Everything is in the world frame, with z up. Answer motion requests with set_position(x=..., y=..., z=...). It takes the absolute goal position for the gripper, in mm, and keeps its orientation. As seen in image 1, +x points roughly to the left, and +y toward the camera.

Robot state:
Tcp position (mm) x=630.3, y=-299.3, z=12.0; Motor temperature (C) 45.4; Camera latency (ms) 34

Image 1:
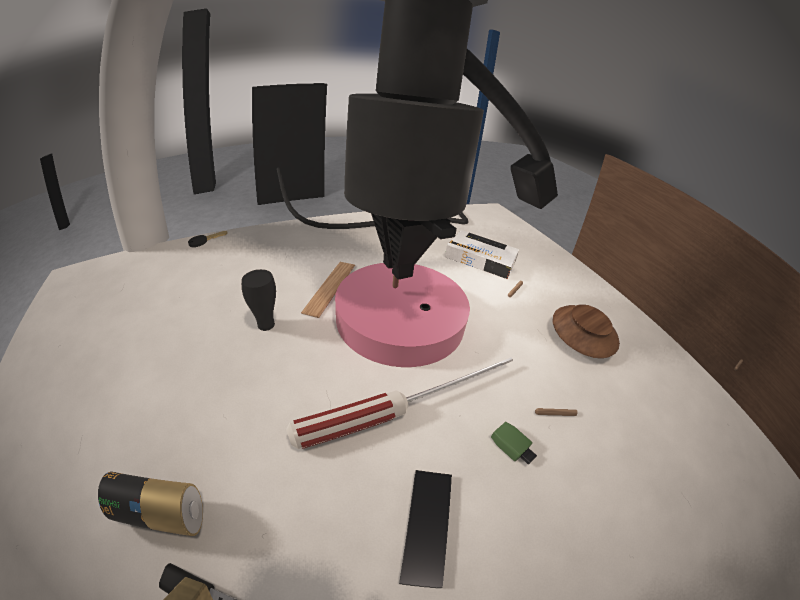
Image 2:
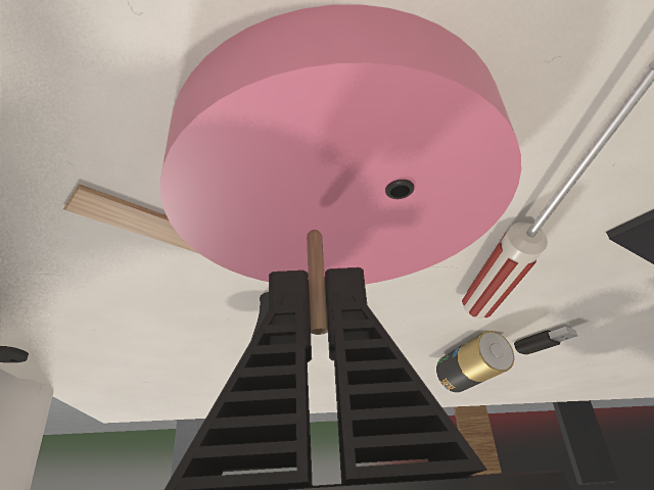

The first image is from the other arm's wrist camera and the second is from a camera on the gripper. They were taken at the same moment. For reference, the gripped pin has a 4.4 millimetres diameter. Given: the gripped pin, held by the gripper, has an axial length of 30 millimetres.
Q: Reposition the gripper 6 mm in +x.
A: set_position(x=636.3, y=-299.3, z=12.0)
